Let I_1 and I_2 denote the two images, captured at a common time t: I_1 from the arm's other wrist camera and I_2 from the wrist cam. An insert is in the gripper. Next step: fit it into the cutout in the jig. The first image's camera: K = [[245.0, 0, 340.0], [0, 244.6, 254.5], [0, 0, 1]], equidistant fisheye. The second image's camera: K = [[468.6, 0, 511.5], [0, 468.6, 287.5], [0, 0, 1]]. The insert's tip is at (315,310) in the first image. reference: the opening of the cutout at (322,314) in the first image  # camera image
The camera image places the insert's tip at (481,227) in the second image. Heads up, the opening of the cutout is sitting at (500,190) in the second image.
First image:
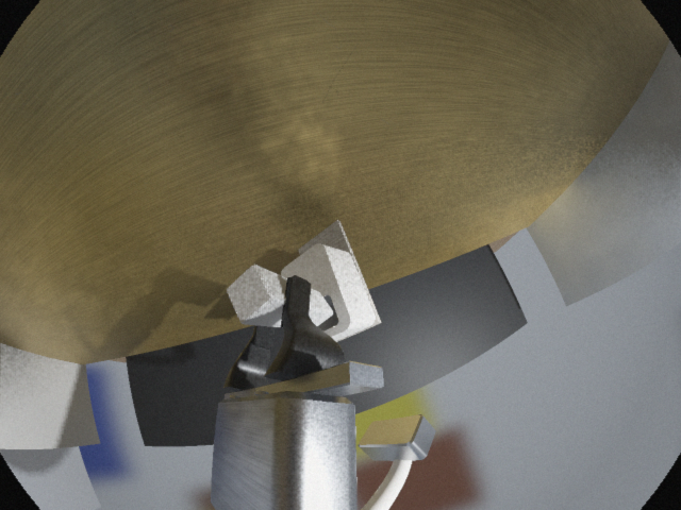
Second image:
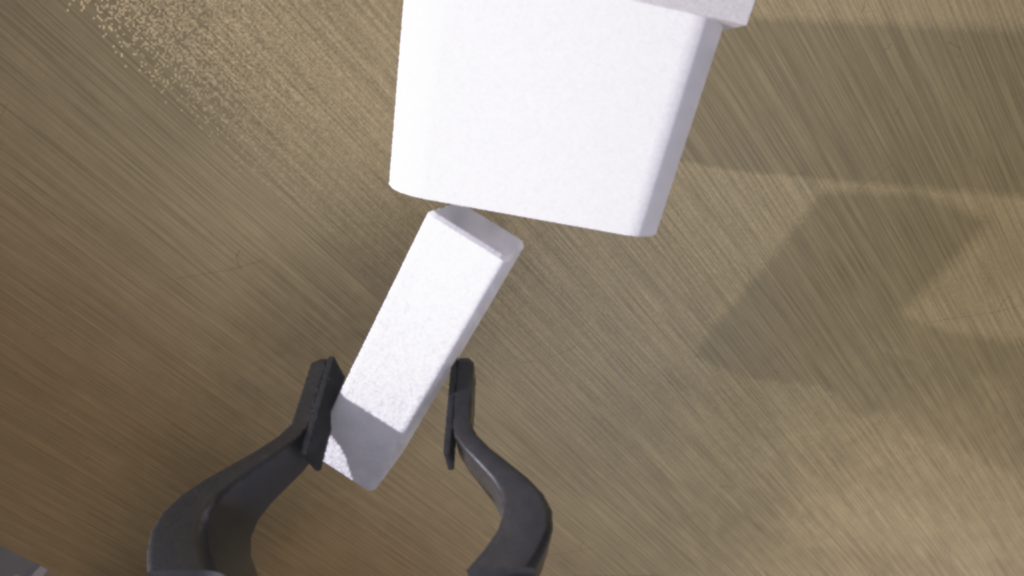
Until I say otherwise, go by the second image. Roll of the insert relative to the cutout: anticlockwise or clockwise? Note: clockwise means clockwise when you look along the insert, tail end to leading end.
Anticlockwise
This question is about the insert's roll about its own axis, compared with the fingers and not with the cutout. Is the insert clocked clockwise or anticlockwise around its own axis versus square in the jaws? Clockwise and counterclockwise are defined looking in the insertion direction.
Anticlockwise
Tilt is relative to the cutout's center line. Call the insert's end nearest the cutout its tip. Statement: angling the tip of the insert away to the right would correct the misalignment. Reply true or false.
false
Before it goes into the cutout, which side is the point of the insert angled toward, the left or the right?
It's angled toward the right.
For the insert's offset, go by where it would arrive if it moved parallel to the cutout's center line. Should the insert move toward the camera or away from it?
toward
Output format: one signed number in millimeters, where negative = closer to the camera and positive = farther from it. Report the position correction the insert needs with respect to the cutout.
-2.0
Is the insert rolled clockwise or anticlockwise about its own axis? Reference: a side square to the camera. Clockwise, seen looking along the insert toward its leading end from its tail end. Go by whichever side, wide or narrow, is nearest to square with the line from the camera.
Anticlockwise
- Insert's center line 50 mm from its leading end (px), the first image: (275,301)
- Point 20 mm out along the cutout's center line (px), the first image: (303,315)
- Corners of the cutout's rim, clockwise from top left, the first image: (307,305), (329,293), (339,323), (316,334)
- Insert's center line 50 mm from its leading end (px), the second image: (392,391)
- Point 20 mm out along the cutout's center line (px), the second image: (485,276)
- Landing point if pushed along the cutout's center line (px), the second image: (488,185)
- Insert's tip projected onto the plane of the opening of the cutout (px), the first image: (324,310)
